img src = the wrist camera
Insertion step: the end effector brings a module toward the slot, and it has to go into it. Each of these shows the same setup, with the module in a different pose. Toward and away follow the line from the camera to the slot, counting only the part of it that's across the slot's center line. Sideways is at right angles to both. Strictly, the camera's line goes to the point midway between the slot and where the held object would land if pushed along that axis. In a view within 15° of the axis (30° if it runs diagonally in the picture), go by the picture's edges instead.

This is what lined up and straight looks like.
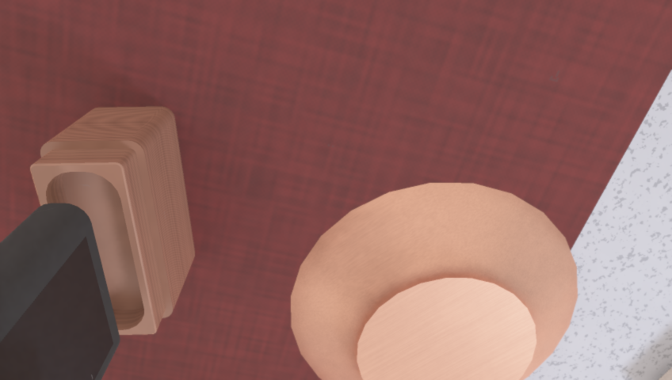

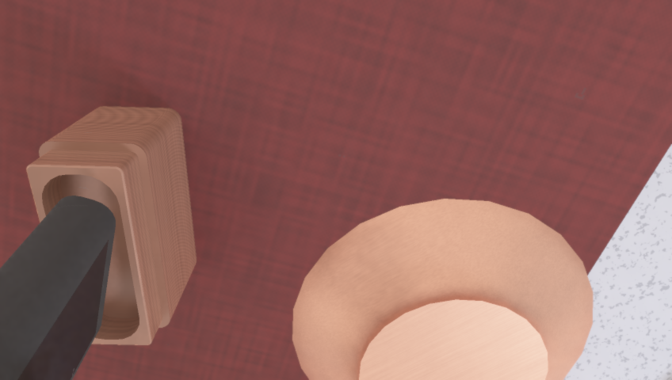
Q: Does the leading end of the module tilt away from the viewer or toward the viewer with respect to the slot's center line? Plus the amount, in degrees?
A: toward, 5 degrees

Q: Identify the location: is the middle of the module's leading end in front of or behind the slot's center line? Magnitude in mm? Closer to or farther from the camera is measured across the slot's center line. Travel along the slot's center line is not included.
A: in front, 1.6 mm

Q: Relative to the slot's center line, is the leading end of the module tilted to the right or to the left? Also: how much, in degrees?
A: left, 4 degrees
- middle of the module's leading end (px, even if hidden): (83, 267)
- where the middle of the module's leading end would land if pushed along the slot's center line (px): (91, 256)

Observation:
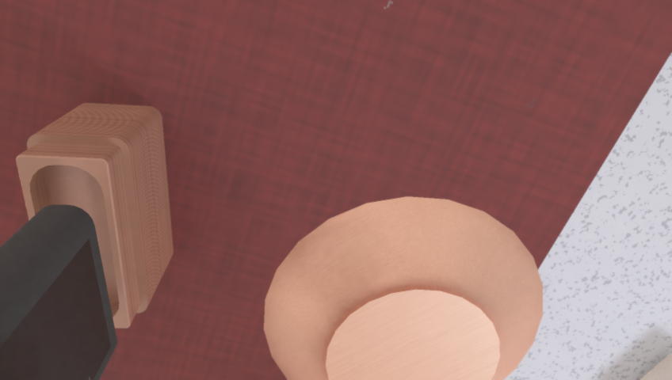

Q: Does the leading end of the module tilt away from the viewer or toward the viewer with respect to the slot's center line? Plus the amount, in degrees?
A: 0 degrees
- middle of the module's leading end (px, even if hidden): (81, 282)
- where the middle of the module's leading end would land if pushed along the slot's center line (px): (103, 252)
